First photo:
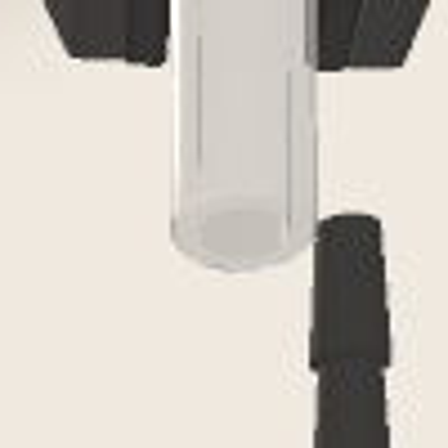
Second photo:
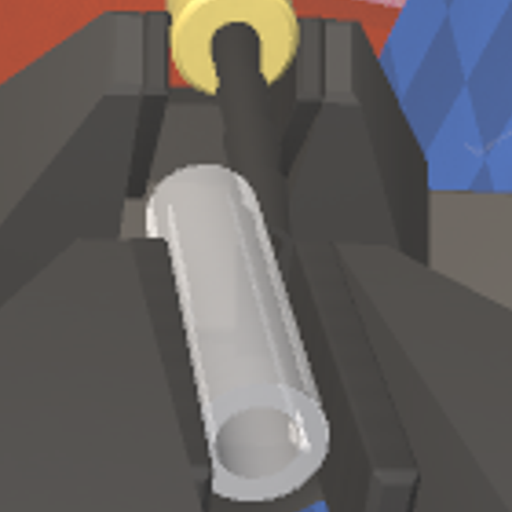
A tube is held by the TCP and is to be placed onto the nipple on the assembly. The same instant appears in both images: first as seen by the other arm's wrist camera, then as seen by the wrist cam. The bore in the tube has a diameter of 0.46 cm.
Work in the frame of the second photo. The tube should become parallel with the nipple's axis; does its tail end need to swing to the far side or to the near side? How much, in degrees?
8 deg to the far side

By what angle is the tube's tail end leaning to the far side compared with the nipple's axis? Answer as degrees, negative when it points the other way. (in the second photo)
-8

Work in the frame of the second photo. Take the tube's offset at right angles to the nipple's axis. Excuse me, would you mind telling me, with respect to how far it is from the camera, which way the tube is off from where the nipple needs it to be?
Too near the camera

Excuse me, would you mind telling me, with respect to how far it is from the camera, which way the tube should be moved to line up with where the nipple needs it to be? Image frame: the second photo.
Farther from the camera

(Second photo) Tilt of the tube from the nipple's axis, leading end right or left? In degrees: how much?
4 deg left

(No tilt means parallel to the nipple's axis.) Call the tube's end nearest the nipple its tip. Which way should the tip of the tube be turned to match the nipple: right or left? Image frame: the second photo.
Right
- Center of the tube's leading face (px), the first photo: (243, 234)
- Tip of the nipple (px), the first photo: (348, 226)
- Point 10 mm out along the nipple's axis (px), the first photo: (345, 25)
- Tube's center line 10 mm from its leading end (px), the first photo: (243, 55)
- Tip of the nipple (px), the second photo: (267, 246)
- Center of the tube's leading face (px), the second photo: (201, 214)
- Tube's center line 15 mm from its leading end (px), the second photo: (228, 324)
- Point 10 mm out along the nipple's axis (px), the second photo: (282, 335)
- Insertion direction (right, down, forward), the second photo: [0.01, -0.69, 0.73]
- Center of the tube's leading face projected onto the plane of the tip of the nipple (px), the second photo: (200, 207)
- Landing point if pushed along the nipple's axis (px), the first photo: (243, 251)
